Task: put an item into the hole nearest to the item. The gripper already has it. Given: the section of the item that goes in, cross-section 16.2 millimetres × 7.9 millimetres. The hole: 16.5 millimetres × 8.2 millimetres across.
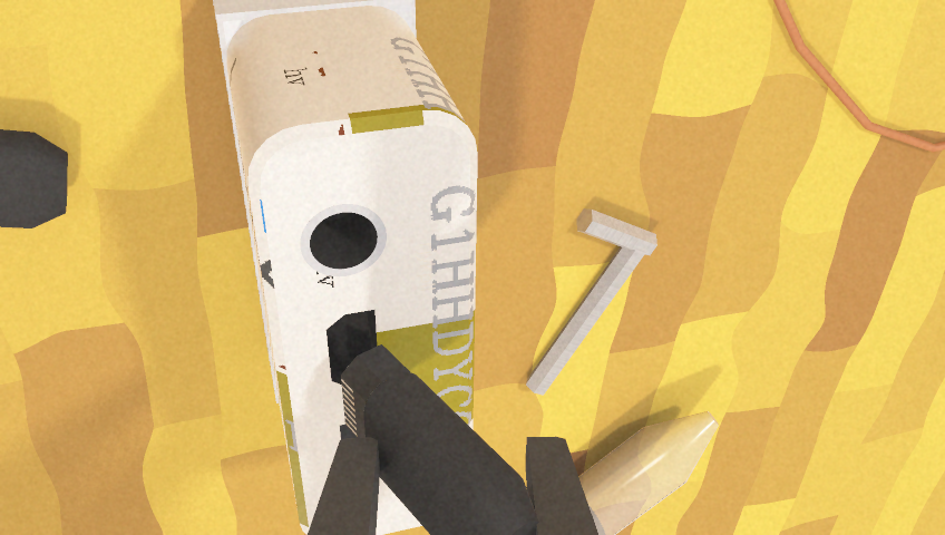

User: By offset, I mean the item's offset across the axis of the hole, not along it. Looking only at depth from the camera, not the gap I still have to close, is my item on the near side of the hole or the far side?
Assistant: It's on the far side.
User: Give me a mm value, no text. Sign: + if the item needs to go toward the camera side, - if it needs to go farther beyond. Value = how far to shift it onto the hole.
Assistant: 3.5
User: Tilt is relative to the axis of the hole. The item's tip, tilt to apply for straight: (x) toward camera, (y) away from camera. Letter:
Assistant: y
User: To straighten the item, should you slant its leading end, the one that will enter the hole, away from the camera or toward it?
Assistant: away
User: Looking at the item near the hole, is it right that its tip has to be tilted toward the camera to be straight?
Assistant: No
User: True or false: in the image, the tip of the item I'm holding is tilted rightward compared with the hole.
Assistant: False
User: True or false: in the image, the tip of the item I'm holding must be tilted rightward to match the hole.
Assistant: True
